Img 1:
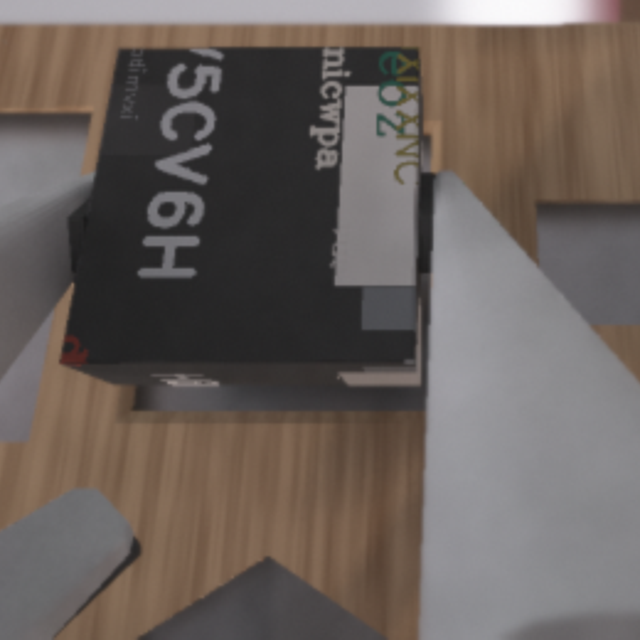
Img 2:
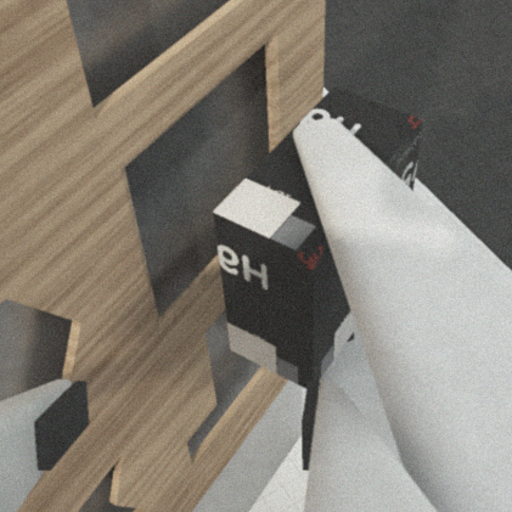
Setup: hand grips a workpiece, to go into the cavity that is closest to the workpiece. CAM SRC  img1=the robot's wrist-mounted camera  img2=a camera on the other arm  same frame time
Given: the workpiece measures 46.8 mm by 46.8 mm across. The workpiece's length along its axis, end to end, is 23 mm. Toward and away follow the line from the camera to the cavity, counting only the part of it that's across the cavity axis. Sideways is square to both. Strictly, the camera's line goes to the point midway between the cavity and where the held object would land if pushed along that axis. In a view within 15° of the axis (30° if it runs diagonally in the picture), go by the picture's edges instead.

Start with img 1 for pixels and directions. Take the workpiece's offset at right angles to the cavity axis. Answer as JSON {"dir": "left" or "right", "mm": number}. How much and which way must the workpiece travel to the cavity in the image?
{"dir": "left", "mm": 0.7}
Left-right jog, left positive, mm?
0.7 mm
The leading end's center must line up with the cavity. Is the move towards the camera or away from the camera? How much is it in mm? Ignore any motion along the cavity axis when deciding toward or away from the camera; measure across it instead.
1.0 mm away
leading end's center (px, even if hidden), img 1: x=280, y=235
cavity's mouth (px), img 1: x=290, y=260
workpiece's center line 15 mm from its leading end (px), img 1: x=263, y=208
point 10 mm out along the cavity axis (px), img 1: x=281, y=246
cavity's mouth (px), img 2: x=216, y=186
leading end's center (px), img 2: x=280, y=220
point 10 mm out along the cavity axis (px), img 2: x=251, y=202
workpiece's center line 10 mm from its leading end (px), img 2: x=316, y=237
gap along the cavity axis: 18.1 mm
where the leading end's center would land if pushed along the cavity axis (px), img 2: x=216, y=191
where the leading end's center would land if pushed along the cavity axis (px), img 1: x=296, y=262
